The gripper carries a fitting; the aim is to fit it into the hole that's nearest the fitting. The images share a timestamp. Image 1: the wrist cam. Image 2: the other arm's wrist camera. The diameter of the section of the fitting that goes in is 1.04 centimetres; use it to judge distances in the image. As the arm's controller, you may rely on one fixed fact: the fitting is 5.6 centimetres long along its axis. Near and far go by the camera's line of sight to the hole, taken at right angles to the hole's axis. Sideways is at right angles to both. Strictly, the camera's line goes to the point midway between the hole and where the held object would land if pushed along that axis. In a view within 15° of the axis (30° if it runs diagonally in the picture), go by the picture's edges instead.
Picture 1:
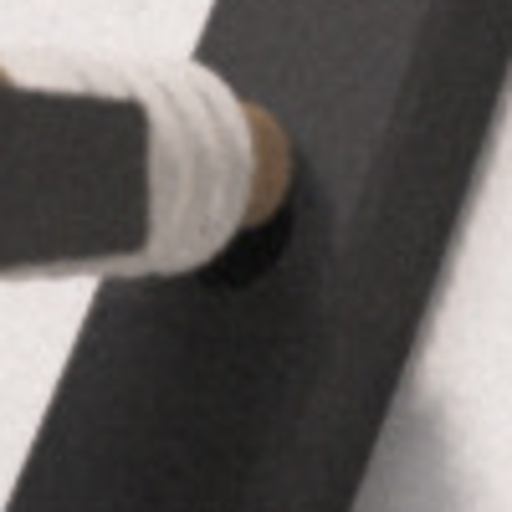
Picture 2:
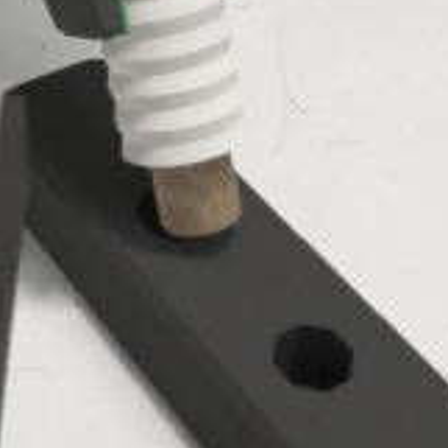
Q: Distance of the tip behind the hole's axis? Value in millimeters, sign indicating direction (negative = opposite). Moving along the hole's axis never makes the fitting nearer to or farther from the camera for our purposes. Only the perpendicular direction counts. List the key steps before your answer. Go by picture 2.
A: Picture 2: tip at [202, 218], hole at [176, 210]
Picture 1: tip at [239, 165], hole at [236, 230]
Let g be the gap along the axis, d the offset away from picture 2's camera, and s the offset to the right in picture 2
s ≈ 3.5 mm
In picture 2 it looks -0.7 mm out along the axis: 0.71 g + 0.71 d - 0.01 s = -0.7
In picture 1 it looks -4.0 mm across the axis (down is positive): 0.97 d - 0.24 s = -4.0
Solving: g = 2.3 mm, d = -3.3 mm
So: -3.3

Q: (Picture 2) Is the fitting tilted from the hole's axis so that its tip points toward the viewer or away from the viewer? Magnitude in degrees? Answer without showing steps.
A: 21 deg toward

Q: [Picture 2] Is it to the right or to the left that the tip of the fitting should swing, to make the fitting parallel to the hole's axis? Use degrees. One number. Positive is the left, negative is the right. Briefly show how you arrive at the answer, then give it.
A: Tip at [202, 218]
20 mm back along its center line: [173, 71]
If it were straight, that would be at [218, 99]
The difference has a component of 48.6 px to the left
At about 8.19 px/mm, that's 48.6 / 8.19 = 5.9 mm
Its tail end leans asin(5.9 / 20) = 17° that way, so its tip points to the right
So: 17
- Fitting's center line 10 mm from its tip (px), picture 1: [168, 164]
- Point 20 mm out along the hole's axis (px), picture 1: [116, 115]
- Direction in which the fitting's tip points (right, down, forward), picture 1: [0.67, 0.00, 0.74]
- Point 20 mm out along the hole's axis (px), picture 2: [189, 92]
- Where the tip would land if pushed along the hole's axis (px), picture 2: [200, 231]
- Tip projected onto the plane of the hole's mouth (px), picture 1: [252, 177]
